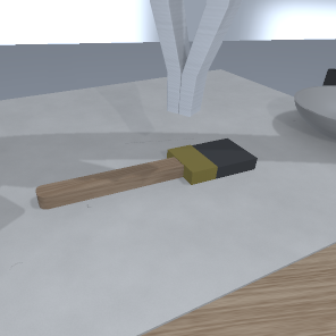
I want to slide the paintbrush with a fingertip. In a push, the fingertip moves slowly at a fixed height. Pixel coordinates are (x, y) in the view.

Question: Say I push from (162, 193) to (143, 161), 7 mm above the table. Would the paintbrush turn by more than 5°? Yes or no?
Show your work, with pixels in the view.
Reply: In the view, it goes mostly up.
The center of mass is at (172, 168).
The push's line passes left of the center of mass.
Pushing up, left of the center of mass, turns it clockwise.
Answer: Yes
